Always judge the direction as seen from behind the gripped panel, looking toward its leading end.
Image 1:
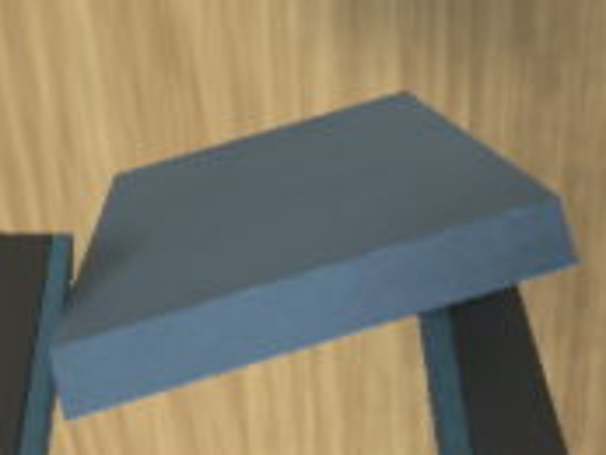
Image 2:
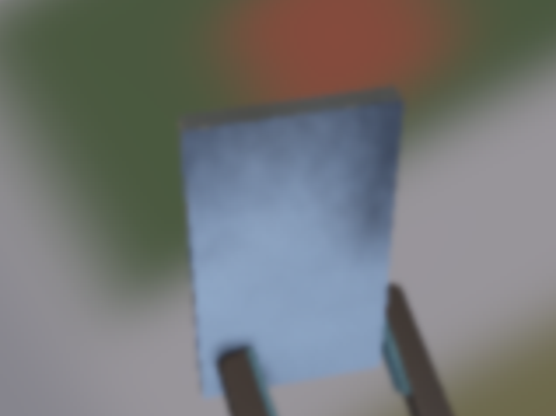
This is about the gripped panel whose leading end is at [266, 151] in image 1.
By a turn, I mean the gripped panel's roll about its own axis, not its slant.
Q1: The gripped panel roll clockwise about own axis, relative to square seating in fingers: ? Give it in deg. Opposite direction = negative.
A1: -17

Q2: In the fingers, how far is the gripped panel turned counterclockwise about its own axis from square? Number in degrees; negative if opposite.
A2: 17
